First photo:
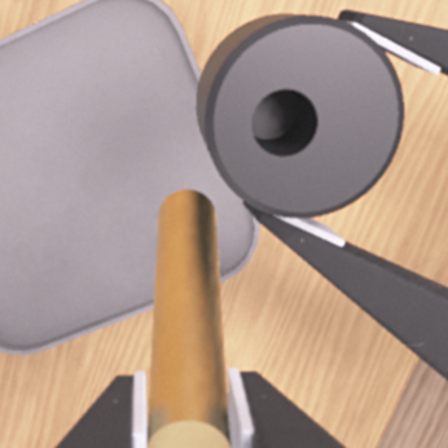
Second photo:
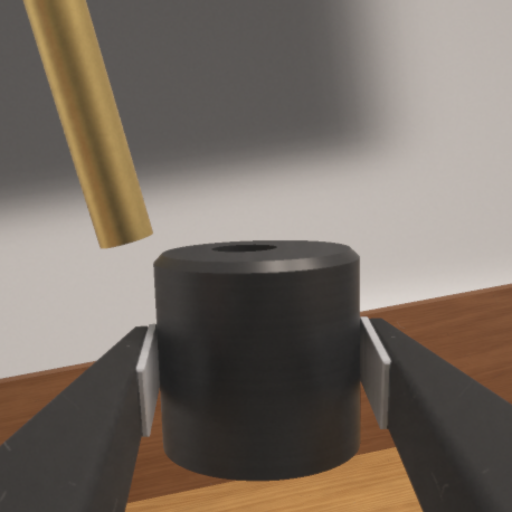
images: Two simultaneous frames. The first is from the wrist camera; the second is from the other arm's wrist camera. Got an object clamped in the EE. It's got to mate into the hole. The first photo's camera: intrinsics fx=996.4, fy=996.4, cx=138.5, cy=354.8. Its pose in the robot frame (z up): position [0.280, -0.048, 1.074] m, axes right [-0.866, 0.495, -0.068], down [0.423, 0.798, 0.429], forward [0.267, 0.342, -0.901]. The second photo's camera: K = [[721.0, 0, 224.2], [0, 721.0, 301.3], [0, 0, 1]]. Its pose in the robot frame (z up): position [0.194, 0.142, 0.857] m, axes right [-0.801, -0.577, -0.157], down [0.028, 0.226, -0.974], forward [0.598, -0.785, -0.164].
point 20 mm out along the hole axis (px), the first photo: [297, 133]
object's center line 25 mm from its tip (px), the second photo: [96, 140]
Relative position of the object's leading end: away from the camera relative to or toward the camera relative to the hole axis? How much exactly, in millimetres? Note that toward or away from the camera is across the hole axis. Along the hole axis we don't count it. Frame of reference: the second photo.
13.1 mm away
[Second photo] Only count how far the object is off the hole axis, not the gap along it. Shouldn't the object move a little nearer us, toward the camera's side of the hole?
Yes
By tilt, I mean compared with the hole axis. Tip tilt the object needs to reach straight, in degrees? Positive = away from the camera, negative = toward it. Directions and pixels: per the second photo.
-3.1°
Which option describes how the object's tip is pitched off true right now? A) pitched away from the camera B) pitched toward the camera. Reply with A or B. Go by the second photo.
A
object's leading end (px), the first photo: [186, 216]
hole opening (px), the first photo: [284, 123]
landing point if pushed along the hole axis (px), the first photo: [186, 214]
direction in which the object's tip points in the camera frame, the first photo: [0.04, -0.54, 0.84]
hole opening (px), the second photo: [244, 248]
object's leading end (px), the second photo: [126, 240]
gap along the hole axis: 1.7 mm
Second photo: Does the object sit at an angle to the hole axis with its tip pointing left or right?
right
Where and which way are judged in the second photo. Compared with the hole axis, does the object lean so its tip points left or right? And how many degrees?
13.0 deg right
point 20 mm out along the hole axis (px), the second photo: [241, 160]
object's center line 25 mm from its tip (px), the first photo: [187, 264]
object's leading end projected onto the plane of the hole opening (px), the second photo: [127, 247]
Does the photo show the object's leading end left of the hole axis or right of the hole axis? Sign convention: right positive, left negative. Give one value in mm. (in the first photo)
-22.4
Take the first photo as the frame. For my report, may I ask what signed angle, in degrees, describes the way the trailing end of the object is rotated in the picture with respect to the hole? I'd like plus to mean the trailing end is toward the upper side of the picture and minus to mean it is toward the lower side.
-13.2°
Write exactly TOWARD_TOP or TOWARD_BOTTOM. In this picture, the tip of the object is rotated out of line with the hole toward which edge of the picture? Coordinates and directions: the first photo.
TOWARD_TOP
